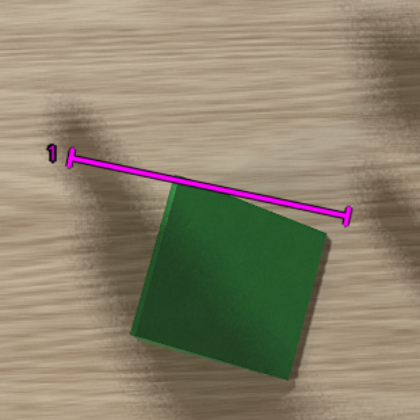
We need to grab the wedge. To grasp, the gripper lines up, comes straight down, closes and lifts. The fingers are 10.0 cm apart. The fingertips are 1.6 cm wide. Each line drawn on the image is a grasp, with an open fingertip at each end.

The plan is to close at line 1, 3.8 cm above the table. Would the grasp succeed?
No
